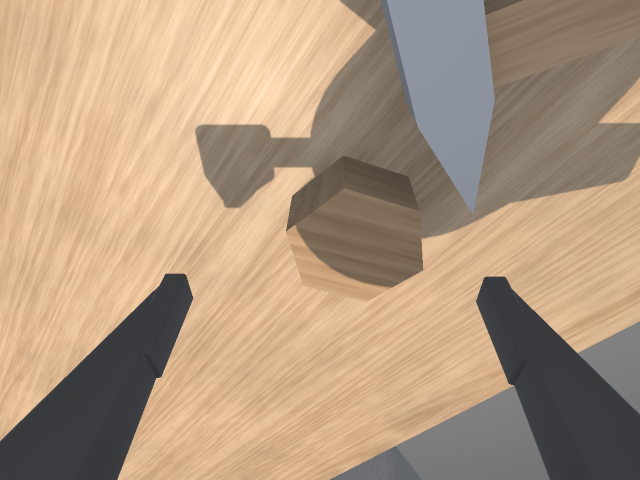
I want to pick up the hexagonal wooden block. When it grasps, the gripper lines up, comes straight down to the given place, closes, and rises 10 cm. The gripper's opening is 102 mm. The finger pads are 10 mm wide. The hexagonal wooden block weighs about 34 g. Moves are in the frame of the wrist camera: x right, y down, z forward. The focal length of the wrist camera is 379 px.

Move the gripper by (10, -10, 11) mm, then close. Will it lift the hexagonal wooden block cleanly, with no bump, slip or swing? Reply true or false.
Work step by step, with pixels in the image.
Open fingertips: (226, 258) and (493, 260)
Their height above the table: 31 mm
Way in: clear.
Between the pads: nothing. They close 5 mm short of it.
Answer: false

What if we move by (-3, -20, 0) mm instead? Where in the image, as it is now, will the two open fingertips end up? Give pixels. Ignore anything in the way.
(181, 231) and (470, 233)

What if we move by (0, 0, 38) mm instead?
(218, 276) and (443, 278)

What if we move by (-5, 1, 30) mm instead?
(203, 280) and (438, 283)

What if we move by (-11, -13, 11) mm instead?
(171, 248) and (437, 250)
